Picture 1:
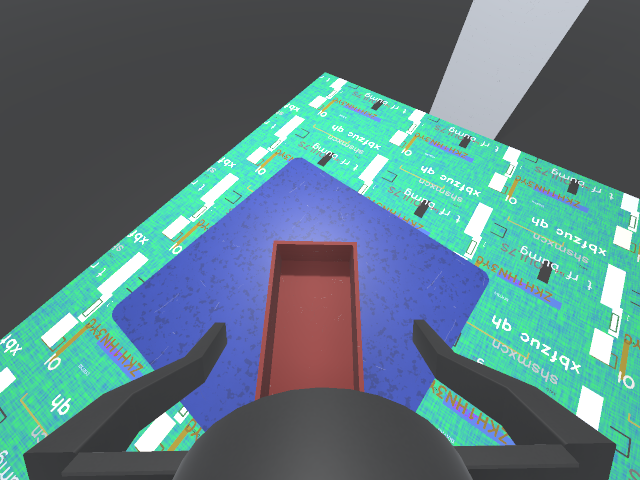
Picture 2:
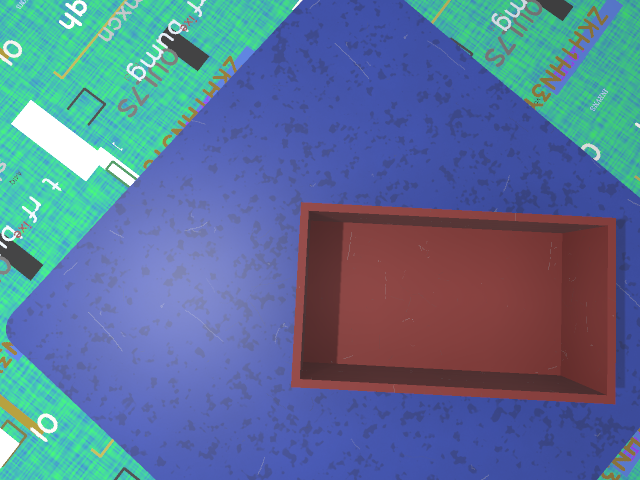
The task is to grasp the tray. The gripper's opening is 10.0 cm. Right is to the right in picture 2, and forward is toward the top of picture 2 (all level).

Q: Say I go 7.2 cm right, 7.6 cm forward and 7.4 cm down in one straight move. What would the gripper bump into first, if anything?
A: Nothing
